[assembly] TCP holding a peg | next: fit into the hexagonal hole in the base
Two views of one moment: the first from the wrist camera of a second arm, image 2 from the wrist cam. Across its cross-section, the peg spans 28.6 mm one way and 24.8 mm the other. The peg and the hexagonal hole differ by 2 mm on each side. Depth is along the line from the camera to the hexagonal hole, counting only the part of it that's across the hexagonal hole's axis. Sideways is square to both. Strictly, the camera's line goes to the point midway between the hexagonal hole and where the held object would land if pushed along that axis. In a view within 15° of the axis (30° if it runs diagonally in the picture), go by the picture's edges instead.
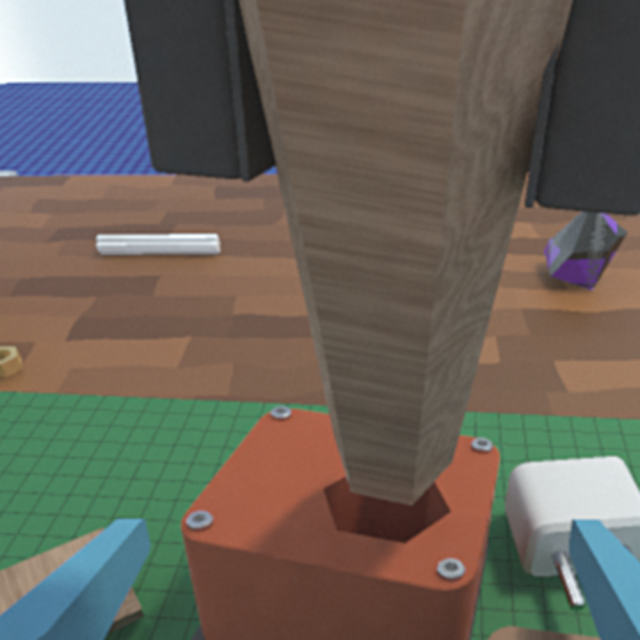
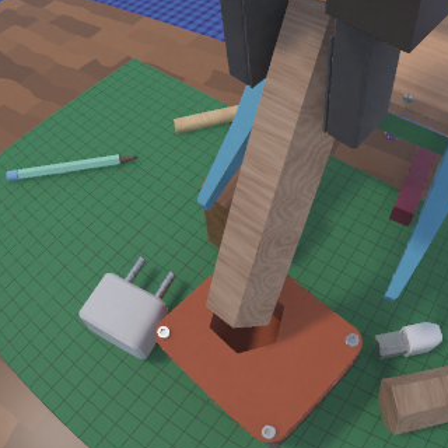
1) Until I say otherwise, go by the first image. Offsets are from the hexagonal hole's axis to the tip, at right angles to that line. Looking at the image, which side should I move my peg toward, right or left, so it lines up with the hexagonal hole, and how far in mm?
Left, 1 mm
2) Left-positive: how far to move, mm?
1 mm
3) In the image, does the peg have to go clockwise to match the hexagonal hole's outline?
Yes.
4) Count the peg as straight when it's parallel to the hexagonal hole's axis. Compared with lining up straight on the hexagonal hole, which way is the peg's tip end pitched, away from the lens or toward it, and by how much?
Away from the lens, 35°
